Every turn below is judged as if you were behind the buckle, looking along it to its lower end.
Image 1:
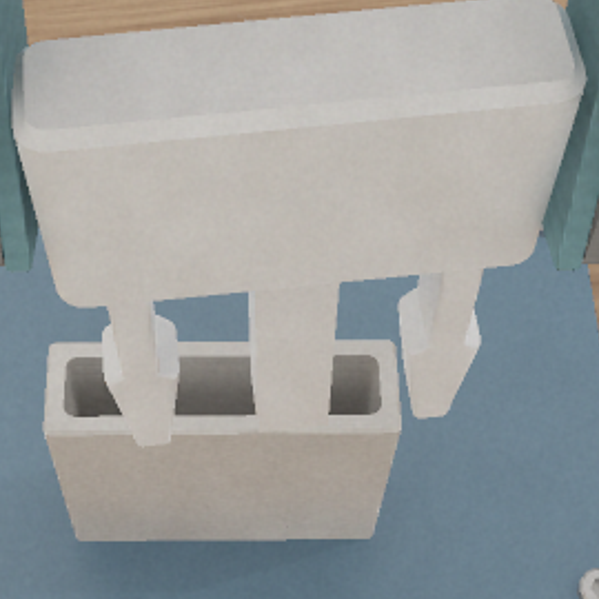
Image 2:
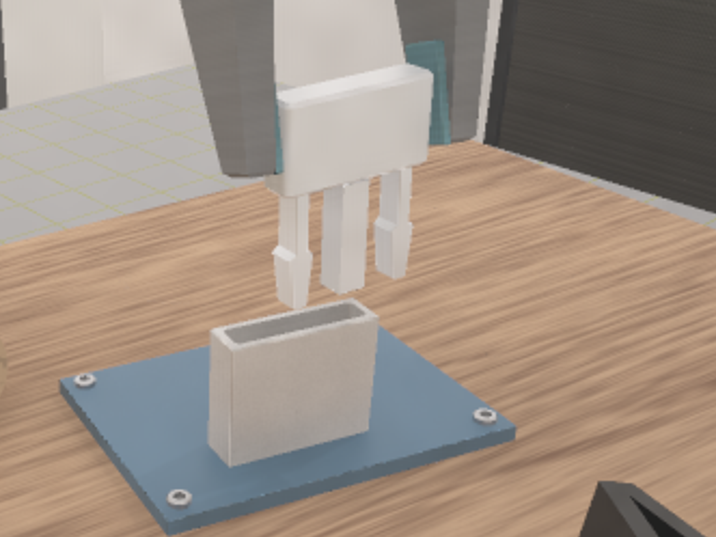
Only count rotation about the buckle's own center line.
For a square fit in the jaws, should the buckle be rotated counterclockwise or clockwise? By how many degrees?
5° clockwise
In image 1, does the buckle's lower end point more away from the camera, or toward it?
Away
